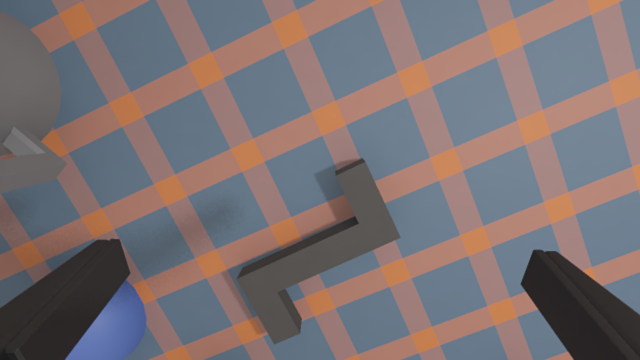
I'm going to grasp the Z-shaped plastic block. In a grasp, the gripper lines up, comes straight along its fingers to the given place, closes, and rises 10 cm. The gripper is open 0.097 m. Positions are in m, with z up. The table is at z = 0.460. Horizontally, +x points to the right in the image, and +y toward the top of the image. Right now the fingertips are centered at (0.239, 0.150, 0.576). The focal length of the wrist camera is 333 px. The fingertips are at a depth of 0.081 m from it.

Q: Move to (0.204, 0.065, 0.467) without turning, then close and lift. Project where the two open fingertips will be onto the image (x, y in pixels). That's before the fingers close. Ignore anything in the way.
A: (189, 308) and (345, 312)

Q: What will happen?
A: It's held firmly, and lifts cleanly.

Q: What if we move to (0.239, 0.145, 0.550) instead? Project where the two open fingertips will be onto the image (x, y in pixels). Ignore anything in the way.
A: (174, 237) and (476, 244)

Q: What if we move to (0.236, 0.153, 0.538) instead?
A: (178, 202) and (454, 209)

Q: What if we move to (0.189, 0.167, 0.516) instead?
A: (86, 155) and (321, 160)

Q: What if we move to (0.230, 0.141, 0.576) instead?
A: (92, 290) and (480, 301)

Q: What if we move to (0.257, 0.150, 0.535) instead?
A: (239, 208) and (508, 214)

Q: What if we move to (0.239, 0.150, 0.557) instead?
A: (162, 229) and (489, 238)

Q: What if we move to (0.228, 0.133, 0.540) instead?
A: (160, 259) and (429, 266)
